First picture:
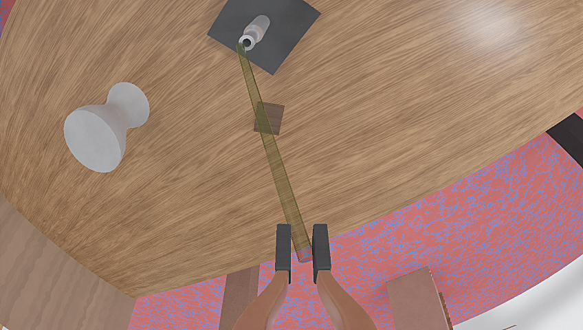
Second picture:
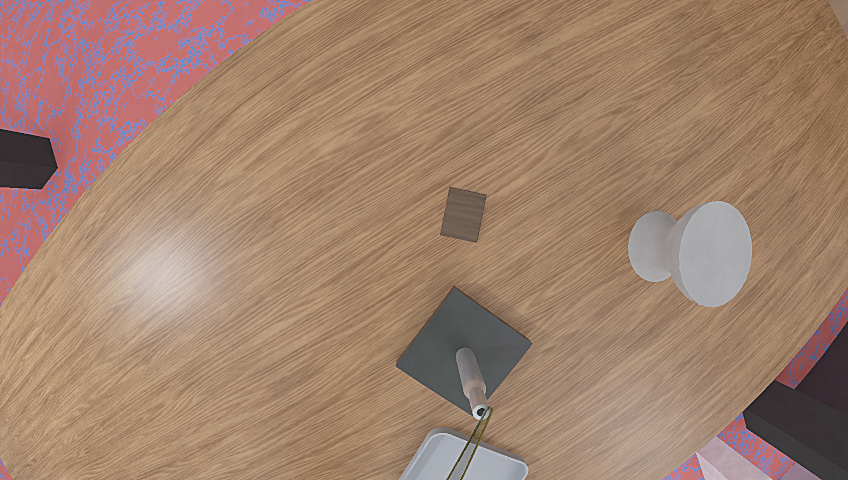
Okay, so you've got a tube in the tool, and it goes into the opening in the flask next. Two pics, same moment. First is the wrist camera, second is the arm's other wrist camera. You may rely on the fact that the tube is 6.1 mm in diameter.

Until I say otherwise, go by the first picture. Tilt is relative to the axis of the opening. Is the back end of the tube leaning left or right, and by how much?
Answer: Right, 16°
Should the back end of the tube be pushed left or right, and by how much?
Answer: Left, 16°
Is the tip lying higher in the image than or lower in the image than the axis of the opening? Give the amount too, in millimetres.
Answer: Lower, 2 mm
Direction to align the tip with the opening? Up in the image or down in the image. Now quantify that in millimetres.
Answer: Up, 2 mm
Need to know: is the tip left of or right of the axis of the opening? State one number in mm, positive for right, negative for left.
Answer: -5
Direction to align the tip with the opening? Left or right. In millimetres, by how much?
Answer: Right, 5 mm
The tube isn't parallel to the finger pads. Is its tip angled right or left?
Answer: Left
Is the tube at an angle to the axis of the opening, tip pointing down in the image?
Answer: No
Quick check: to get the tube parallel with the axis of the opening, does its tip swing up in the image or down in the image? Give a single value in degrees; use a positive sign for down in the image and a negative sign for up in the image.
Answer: 13
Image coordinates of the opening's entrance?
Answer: [246, 42]
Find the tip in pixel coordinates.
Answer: [239, 45]
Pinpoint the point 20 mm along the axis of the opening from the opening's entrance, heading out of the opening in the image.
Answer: [242, 48]
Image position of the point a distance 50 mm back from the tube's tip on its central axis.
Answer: [249, 78]
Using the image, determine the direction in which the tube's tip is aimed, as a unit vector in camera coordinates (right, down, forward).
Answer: [-0.27, -0.74, 0.62]
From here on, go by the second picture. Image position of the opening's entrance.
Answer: [481, 412]
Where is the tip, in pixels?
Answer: [489, 410]
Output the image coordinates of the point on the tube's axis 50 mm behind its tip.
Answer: [479, 430]
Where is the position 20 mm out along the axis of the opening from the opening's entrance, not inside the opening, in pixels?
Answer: [485, 425]
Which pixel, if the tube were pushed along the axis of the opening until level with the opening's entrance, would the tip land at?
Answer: [489, 409]
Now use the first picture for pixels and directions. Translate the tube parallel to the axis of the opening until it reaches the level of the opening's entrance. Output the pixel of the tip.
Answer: [240, 45]
